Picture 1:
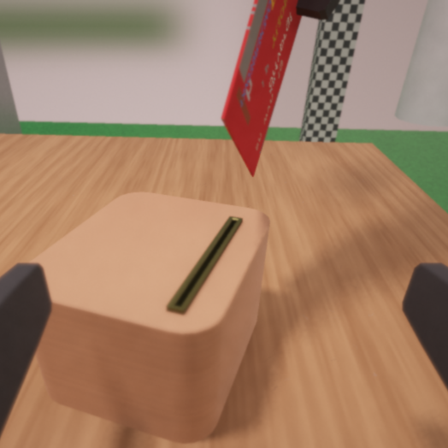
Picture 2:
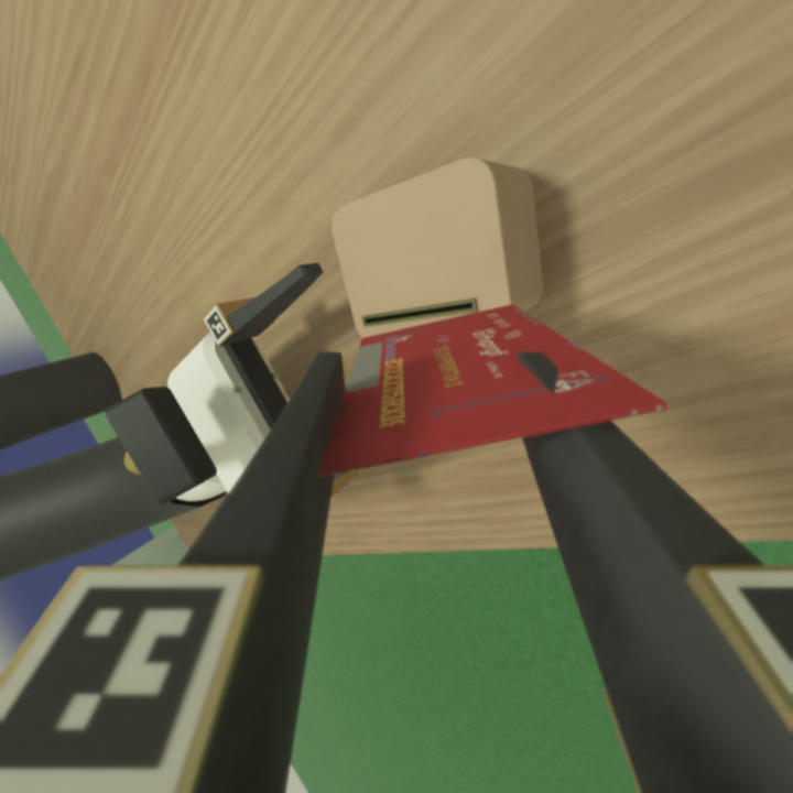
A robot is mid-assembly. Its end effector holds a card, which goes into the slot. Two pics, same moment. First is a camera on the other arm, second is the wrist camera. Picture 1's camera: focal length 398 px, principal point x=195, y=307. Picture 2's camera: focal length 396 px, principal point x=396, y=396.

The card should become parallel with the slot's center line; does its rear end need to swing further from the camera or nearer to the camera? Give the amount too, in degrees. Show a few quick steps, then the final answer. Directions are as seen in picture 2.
Leading end at x=436, y=322
50 mm back along its center line: x=455, y=367
If it were straight, that would be at x=345, y=365
The difference has a component of 80.3 px nearer to the camera
At about 3.18 px/mm, that's 80.3 / 3.18 = 25.3 mm
Its rear end leans asin(25.3 / 50) = 30° that way, so its leading end points further from the camera
=> 30° further
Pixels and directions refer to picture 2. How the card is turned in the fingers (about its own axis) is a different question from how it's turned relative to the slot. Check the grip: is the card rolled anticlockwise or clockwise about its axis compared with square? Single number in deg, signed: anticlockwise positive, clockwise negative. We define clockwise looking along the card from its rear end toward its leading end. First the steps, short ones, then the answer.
Across its leading end, its midline runs from x=366, y=338 to x=508, y=306
Square in the fingers, that would run from x=363, y=322 to x=508, y=322
So it's rolled about 13° anticlockwise
=> 13
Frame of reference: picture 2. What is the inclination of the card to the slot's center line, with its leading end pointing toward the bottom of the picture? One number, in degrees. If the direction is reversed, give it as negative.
-12
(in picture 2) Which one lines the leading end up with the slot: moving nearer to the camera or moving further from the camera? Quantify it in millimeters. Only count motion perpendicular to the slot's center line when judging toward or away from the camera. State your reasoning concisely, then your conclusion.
Picture 2: leading end at x=436, y=322, slot at x=413, y=314
Picture 1: leading end at x=240, y=154, slot at x=211, y=254
Let g be the gap along the axis, d the offset away from picture 2's camera, and s the offset downward in picture 2
s ≈ 6.4 mm
In picture 2 it looks -6.4 mm out along the axis: 0.55 g + 0.84 d - 0.03 s = -6.4
In picture 1 it looks 31.7 mm out along the axis: 0.87 g - 0.5 d - 0.04 s = 31.7
Solving: g = 23.6 mm, d = -22.8 mm
=> 22.8 mm further
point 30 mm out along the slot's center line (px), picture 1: x=215, y=154
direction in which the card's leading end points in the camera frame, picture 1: [-0.28, 0.95, 0.13]
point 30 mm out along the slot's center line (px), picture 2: x=372, y=330
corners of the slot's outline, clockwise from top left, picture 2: x=365, y=319, x=470, y=303, x=470, y=307, x=366, y=323
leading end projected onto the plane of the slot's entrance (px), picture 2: x=463, y=309
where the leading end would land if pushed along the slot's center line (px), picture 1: x=235, y=223
